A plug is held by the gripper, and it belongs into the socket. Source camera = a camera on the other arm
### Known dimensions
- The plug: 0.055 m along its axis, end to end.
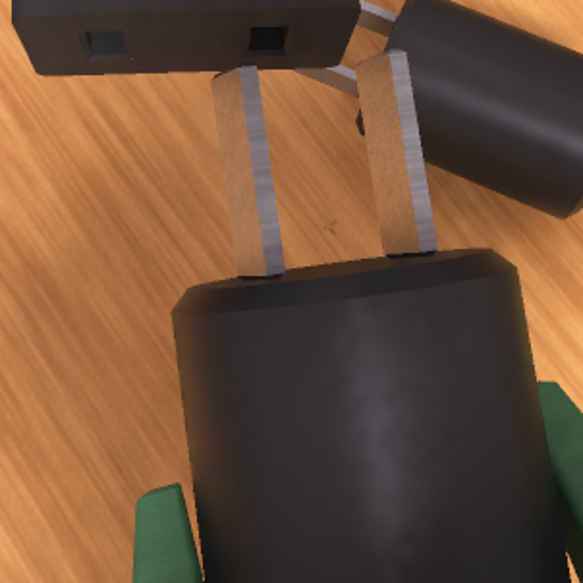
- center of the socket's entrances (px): (187, 44)
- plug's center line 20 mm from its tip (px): (345, 319)
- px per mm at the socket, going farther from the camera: 3.5
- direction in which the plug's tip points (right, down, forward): [-0.13, -0.98, 0.17]
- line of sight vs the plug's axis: 83°
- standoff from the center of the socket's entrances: 1.3 mm
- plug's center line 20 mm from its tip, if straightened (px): (322, 321)
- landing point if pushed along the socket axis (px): (306, 45)
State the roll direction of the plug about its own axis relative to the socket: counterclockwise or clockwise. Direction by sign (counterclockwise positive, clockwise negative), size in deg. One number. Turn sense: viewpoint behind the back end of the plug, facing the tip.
-18
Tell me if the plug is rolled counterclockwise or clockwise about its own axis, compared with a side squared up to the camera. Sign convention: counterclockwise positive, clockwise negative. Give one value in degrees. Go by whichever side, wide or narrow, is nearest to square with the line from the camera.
-24
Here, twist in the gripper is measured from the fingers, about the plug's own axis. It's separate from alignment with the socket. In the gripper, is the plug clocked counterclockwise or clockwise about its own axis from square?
clockwise
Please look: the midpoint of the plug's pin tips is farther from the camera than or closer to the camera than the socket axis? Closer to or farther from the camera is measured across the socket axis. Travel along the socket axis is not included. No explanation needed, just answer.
farther
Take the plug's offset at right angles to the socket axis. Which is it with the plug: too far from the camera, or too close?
Too far from the camera, 1.9 mm.
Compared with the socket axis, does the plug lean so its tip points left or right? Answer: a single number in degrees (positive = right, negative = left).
-5
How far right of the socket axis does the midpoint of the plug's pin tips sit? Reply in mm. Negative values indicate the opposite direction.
9.3
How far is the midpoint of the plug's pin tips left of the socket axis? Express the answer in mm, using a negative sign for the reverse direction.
-9.3
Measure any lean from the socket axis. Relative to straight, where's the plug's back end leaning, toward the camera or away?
It's leaning away from the camera.
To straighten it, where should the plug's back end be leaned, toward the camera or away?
It should be leaned toward the camera.
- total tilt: 9°
